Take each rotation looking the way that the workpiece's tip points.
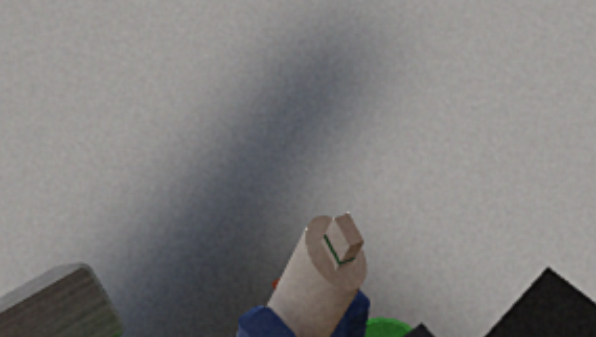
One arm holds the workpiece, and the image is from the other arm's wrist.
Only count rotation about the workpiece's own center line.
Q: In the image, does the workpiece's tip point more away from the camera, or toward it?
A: toward
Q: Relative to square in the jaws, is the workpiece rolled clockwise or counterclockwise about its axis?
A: counterclockwise
